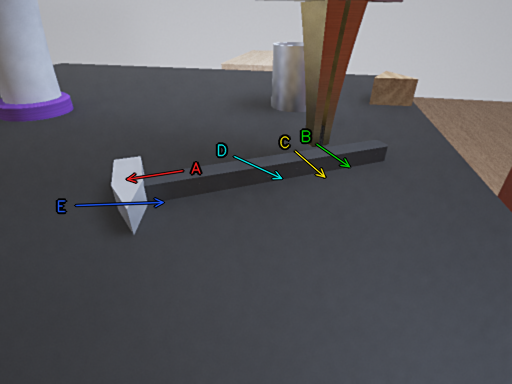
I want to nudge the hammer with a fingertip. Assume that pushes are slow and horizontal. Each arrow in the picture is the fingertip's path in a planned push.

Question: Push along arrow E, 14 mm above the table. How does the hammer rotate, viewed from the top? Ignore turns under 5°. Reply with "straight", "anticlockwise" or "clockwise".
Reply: anticlockwise
